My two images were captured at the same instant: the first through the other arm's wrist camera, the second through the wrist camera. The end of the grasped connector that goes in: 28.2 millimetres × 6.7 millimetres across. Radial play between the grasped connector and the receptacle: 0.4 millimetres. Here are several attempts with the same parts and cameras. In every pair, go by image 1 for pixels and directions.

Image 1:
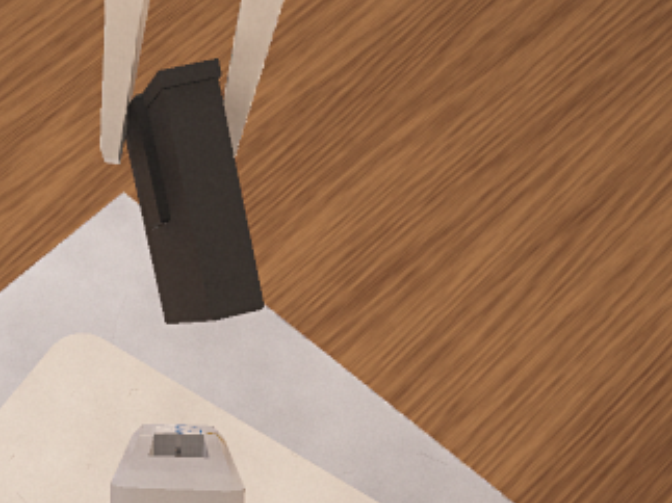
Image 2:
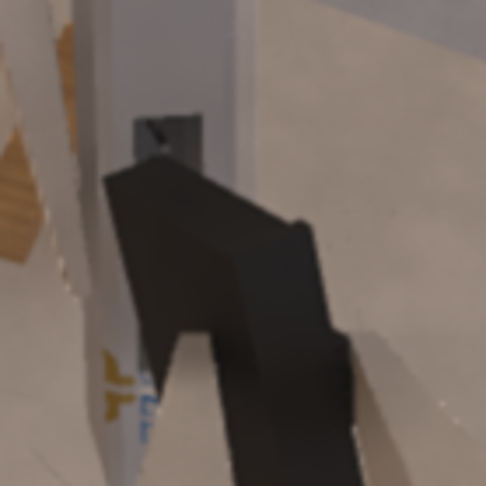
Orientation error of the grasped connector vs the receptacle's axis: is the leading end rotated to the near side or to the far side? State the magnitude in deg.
Far side, 2.6°

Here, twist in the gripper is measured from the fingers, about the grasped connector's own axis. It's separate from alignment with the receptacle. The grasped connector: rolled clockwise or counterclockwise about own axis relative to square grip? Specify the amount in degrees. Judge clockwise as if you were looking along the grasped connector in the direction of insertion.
Counterclockwise, 12.8°

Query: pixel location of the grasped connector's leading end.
[210, 317]

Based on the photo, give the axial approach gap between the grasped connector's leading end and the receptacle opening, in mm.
17.2 mm

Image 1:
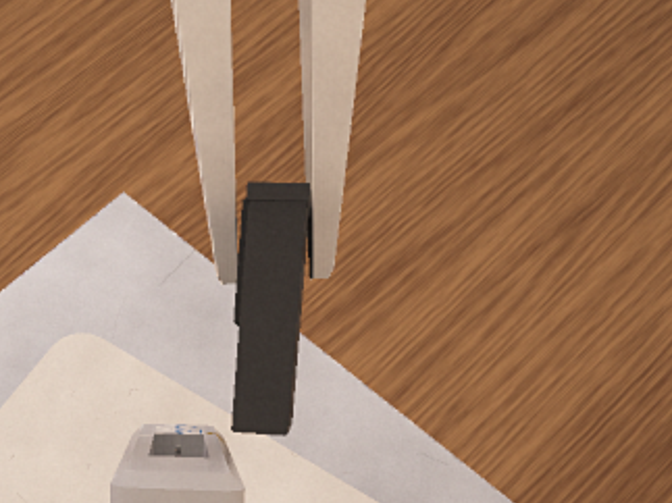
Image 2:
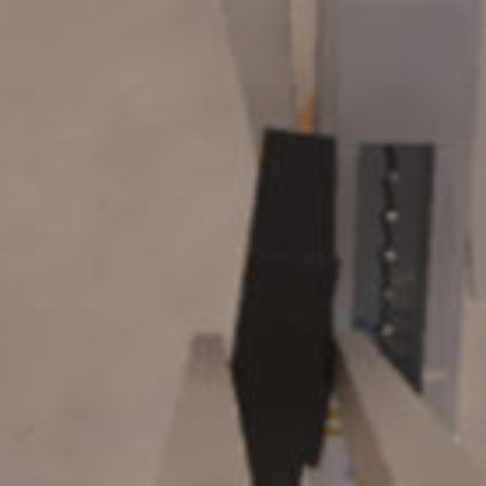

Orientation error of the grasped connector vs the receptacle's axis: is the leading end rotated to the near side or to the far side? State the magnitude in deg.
Near side, 2.1°

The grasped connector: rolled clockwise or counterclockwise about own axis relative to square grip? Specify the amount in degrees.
Clockwise, 7.0°

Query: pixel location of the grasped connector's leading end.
[264, 428]

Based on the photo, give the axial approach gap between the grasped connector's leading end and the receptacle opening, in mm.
2.8 mm

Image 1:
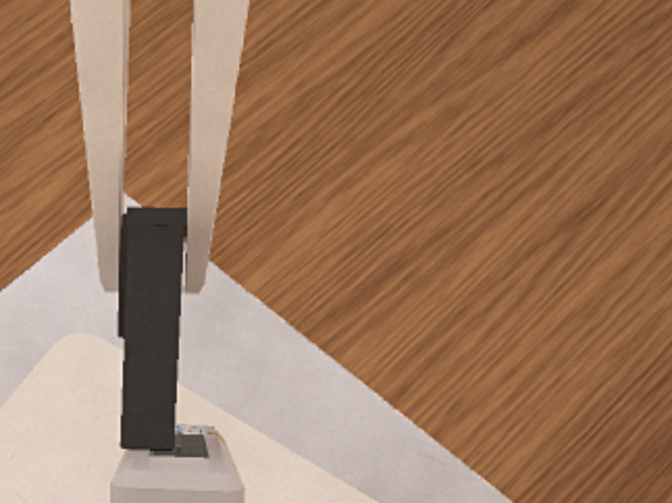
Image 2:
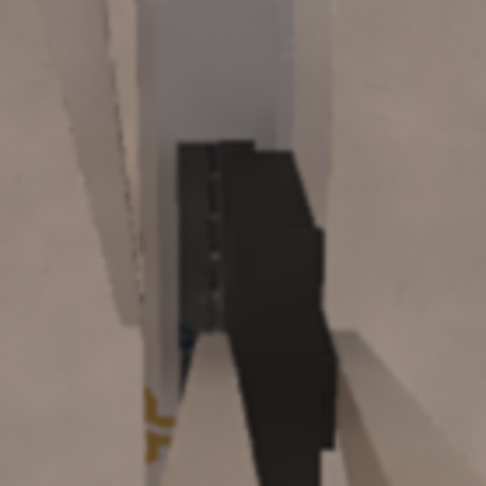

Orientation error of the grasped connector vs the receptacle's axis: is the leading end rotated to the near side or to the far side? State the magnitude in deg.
Far side, 2.6°

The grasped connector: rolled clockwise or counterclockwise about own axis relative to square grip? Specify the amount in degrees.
0.0°

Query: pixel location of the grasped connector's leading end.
[150, 434]

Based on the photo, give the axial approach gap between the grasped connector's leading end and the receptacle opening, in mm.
1.2 mm
